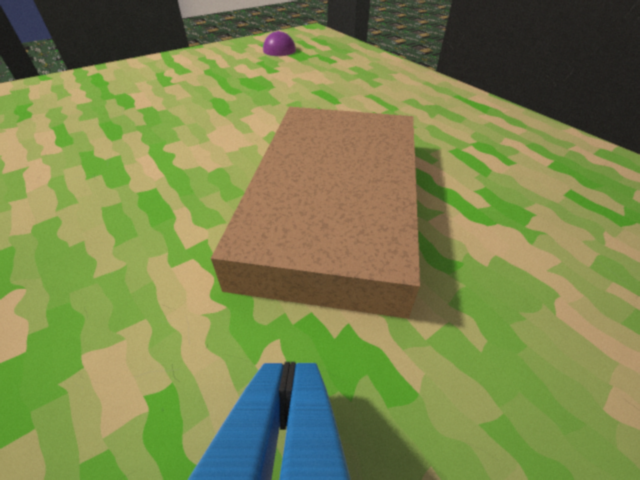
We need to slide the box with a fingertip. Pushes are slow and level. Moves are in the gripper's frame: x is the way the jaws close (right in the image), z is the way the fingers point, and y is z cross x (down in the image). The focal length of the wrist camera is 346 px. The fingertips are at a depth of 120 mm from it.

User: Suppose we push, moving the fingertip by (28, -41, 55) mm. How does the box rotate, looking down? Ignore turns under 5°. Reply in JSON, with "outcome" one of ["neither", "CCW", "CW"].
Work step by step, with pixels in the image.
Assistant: The push goes from (290, 378) to (356, 238).
In the image, it goes mostly up.
The center of mass is at (335, 188).
The push's line passes right of the center of mass.
Pushing up, right of the center of mass, turns it counterclockwise.
Answer: {"outcome": "CCW"}
